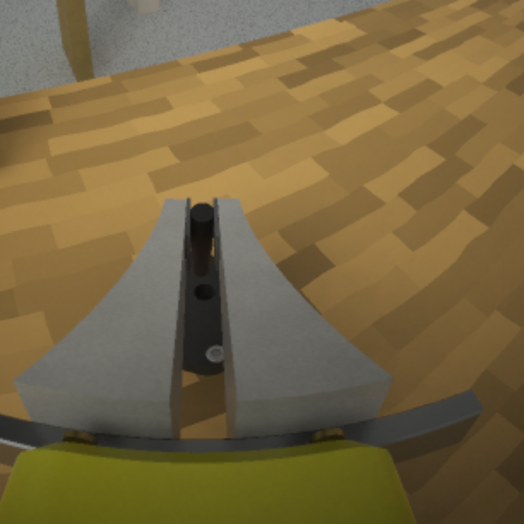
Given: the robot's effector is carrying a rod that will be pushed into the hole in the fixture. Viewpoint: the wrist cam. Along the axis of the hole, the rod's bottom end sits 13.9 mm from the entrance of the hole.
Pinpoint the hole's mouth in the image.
(204, 291)
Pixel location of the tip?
(201, 272)
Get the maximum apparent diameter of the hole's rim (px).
21 px
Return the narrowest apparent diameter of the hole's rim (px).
16 px
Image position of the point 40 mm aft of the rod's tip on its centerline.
(202, 219)
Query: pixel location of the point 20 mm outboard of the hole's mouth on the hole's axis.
(204, 264)
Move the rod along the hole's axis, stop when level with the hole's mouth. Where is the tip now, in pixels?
(201, 290)
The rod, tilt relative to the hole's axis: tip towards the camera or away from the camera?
Away
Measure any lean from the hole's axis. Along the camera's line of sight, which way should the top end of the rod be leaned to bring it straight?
Away from the camera
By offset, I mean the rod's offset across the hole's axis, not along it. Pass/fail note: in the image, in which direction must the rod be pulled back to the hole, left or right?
Right
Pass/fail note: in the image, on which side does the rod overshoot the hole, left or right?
Left
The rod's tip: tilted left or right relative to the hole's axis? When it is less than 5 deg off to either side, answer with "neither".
neither
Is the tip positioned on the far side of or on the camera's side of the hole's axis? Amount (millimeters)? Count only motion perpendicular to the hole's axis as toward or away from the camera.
Far side, 1 mm
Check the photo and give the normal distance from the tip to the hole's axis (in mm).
1 mm
